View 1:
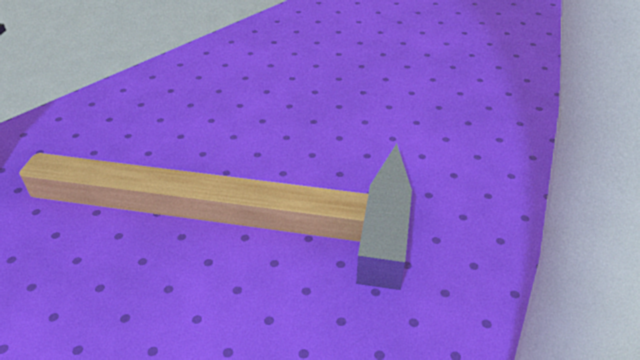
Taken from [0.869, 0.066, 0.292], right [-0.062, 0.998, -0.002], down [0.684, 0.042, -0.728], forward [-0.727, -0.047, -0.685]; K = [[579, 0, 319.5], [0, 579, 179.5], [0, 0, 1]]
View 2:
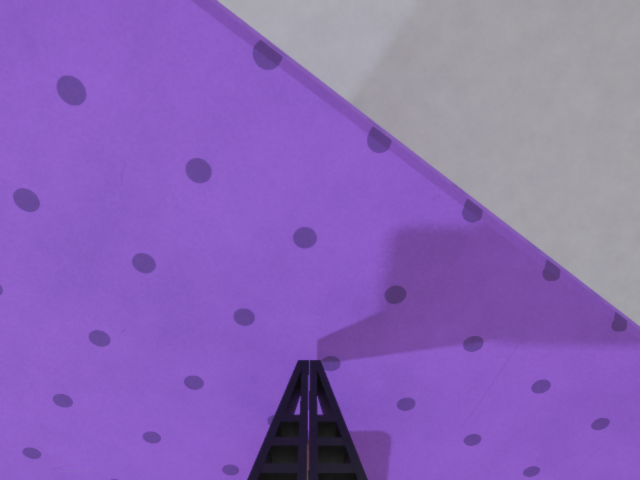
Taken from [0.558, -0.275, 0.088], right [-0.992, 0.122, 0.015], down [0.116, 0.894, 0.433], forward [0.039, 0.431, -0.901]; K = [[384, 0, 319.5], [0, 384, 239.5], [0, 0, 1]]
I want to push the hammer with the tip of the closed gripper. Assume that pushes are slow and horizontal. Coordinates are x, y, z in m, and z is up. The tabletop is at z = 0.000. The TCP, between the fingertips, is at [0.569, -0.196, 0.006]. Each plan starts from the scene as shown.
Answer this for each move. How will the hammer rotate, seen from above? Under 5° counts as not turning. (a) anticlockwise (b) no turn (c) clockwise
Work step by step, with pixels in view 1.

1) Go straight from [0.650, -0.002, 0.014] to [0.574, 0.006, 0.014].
Center of mass: [360, 217]
Path: [230, 262] to [261, 178]
Looking along the push, its line passes 0.073 m left of the center of mass.
Pushing on the left turns it clockwise.
Answer: c

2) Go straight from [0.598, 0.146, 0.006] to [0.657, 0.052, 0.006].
Center of mass: [360, 217]
Path: [463, 219] to [318, 283]
Looking along the push, its line passes 0.029 m left of the center of mass.
Pushing on the left turns it clockwise.
Answer: c

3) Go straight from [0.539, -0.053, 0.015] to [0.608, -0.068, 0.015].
Center of mass: [360, 217]
Path: [189, 141] to [143, 207]
Looking along the push, its line passes 0.141 m right of the center of mass.
Pushing on the right turns it counterclockwise.
Answer: a

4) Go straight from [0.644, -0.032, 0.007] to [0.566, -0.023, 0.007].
Center of mass: [360, 217]
Path: [186, 258] to [223, 175]
Looking along the push, its line passes 0.103 m left of the center of mass.
Pushing on the left turns it clockwise.
Answer: c

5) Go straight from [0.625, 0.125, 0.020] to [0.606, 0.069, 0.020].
Center of mass: [360, 217]
Path: [438, 233] to [350, 208]
Looking along the push, its line passes 0.001 m left of the center of mass.
That leaves almost no lever to turn it.
Answer: b
